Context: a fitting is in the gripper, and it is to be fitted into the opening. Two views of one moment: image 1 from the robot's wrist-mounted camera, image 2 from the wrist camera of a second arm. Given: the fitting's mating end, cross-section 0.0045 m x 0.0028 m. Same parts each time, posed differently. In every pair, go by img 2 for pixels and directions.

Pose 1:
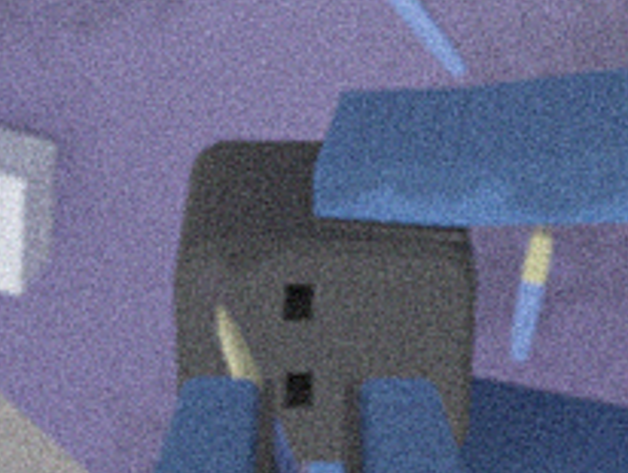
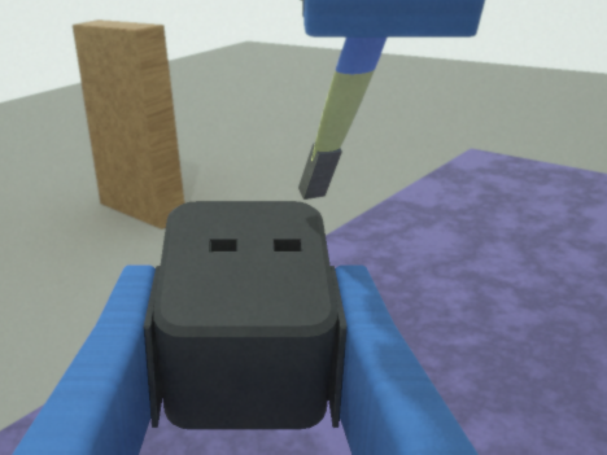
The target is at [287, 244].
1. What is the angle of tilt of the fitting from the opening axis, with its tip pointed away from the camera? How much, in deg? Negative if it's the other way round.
11
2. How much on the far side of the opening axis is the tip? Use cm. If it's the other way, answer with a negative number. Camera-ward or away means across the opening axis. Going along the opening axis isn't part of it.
0.94
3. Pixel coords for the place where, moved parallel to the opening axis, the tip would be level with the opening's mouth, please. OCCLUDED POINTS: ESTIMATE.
[309, 212]
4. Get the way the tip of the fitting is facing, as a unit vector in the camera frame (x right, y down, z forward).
[-0.16, 0.69, 0.71]

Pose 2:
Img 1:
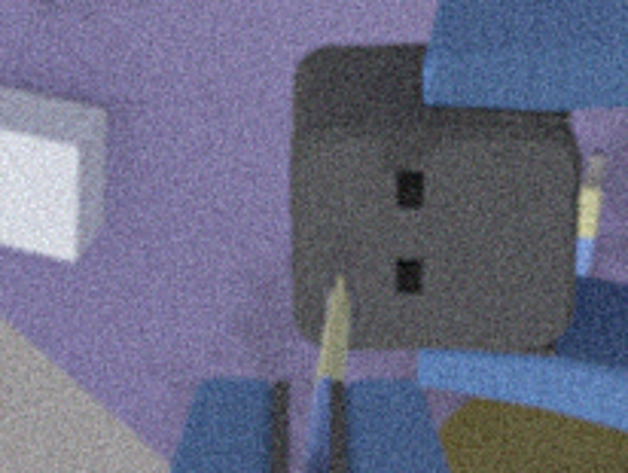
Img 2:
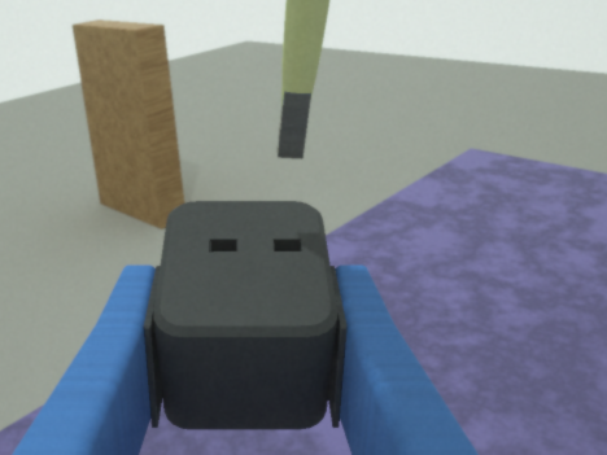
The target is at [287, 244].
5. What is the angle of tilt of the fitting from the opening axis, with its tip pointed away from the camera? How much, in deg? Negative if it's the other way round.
-5
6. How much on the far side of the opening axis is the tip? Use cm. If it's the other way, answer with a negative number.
0.74
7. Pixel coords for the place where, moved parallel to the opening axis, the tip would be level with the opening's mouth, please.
[286, 218]
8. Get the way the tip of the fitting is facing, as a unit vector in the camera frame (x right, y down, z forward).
[-0.07, 0.87, 0.48]

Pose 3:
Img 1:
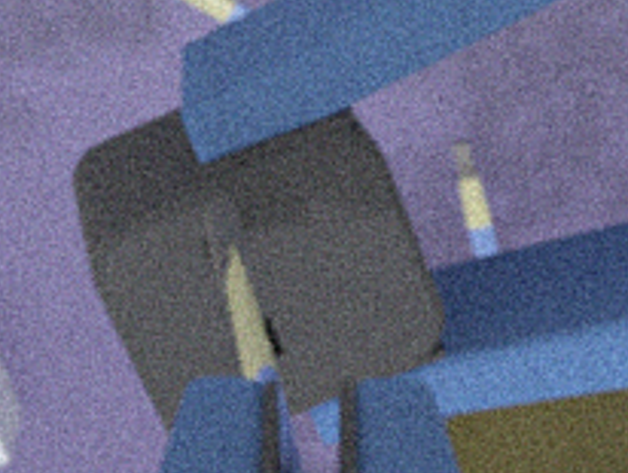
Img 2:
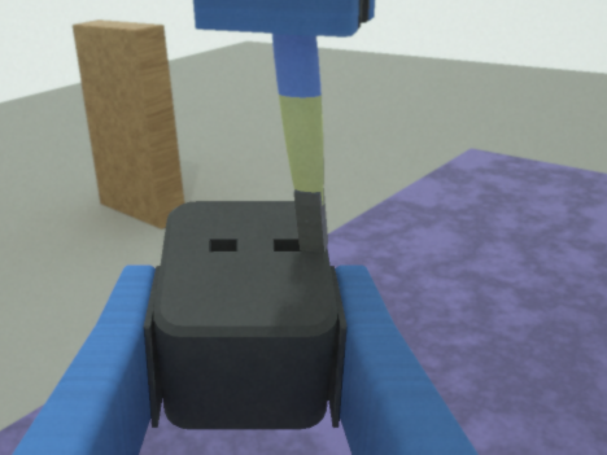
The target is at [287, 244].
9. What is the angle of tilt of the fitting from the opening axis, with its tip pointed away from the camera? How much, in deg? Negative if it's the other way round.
-4
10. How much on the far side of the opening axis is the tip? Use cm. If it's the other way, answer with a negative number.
-0.05
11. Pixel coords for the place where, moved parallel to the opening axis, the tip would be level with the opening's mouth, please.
[314, 248]
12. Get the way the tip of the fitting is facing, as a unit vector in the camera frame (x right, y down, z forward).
[0.13, 0.87, 0.48]

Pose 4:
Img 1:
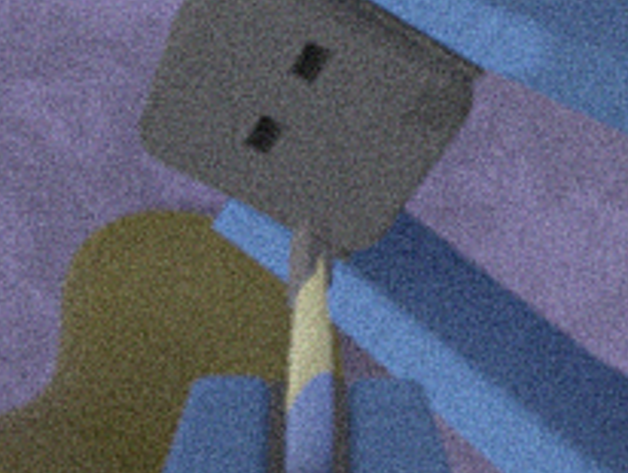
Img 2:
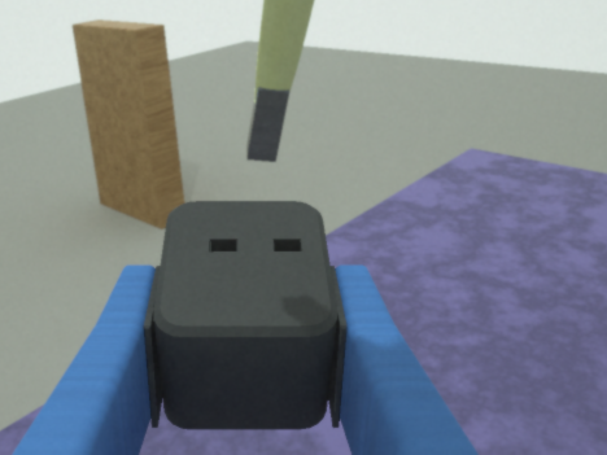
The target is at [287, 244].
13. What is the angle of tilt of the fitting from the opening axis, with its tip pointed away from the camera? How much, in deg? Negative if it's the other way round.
0
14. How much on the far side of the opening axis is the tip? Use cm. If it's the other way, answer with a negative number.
-0.52
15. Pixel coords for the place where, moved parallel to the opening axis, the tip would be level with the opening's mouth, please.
[258, 264]
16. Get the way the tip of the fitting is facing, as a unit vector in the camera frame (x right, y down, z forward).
[-0.13, 0.82, 0.56]

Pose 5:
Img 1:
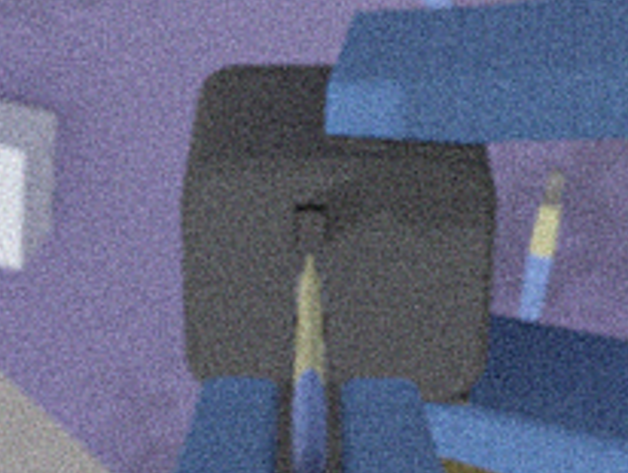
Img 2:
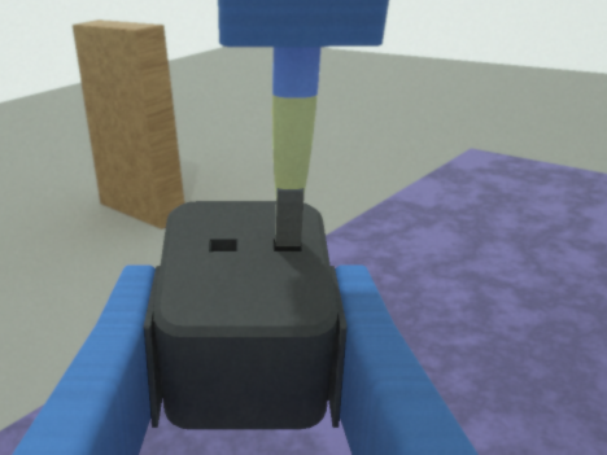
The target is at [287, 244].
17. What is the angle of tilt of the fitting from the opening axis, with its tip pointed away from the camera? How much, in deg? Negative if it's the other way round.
0
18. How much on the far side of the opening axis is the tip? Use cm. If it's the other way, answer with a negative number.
0.00
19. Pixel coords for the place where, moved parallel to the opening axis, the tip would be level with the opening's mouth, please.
[287, 244]
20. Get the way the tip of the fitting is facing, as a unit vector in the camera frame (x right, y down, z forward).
[0.00, 0.83, 0.55]
